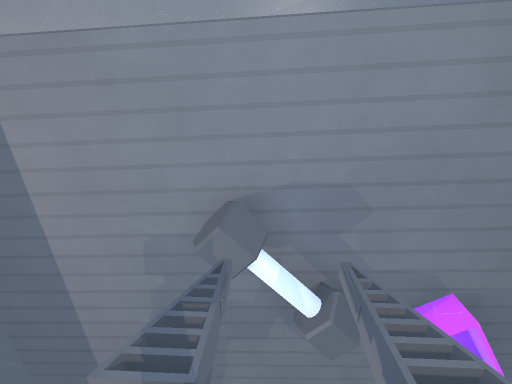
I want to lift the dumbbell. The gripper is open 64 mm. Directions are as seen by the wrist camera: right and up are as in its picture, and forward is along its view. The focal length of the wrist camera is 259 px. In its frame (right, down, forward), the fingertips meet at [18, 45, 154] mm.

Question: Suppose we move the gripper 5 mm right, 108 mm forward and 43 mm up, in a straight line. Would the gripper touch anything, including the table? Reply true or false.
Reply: true

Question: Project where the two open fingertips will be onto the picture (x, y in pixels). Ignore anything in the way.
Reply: [247, 193] and [310, 194]

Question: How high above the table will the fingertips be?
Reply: 7 mm

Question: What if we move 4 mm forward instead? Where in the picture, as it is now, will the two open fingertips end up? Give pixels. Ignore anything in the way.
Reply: [232, 264] and [337, 267]

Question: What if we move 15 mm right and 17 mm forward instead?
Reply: [256, 259] and [354, 261]

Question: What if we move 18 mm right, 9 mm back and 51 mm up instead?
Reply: [261, 180] and [376, 182]

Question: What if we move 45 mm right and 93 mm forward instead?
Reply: [288, 238] and [355, 240]

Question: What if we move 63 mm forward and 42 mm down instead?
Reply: [239, 294] and [315, 296]

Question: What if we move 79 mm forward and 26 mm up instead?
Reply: [240, 212] and [311, 213]

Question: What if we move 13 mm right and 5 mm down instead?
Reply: [254, 275] and [362, 278]

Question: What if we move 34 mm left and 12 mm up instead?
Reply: [175, 246] and [282, 249]
